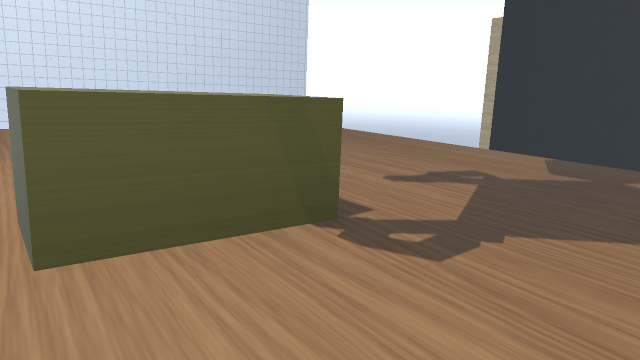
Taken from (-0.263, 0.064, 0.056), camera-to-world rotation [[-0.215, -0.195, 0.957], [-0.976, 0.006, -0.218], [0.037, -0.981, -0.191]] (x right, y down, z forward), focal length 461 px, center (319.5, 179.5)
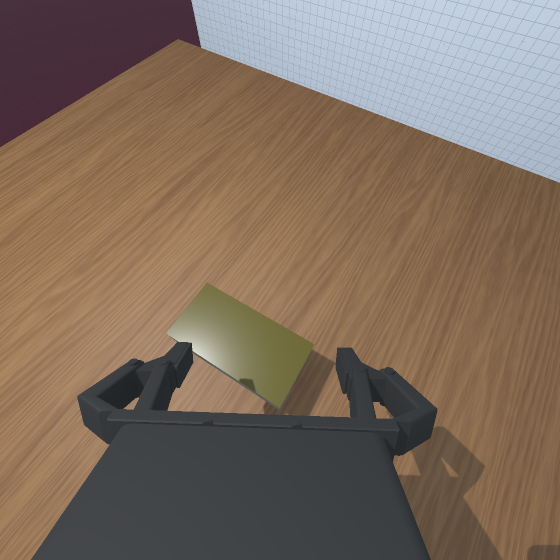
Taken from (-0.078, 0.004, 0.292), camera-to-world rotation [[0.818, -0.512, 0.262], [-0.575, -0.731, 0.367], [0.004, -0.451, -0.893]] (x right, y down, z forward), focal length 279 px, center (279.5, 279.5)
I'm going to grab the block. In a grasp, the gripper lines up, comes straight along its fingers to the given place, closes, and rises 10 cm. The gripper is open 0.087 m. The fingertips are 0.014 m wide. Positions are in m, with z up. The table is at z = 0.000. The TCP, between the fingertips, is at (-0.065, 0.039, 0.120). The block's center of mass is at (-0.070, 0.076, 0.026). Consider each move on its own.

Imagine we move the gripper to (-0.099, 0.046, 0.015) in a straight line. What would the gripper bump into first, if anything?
The block

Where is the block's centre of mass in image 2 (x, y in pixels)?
(243, 346)

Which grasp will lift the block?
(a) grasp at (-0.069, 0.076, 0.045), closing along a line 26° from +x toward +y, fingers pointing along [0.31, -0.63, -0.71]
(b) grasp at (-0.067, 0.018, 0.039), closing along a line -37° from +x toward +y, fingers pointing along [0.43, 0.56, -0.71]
(a)

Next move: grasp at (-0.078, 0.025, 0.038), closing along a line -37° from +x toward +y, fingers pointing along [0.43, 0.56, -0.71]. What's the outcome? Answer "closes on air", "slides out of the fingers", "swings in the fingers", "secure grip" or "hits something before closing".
slides out of the fingers

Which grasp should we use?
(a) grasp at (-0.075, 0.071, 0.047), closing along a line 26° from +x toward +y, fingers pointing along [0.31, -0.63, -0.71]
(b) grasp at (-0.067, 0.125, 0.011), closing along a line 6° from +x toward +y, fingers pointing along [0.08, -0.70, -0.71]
(a)

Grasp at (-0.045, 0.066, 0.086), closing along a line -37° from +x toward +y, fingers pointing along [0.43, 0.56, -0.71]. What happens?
The fingers miss it, and close on air.

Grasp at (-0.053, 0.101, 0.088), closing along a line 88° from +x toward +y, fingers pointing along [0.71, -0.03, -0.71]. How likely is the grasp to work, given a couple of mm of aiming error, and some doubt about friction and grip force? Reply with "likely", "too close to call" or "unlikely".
unlikely

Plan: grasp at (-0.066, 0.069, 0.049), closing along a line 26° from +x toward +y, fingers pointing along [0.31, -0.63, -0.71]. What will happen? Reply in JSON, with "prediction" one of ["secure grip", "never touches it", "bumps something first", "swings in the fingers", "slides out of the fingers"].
{"prediction": "secure grip"}
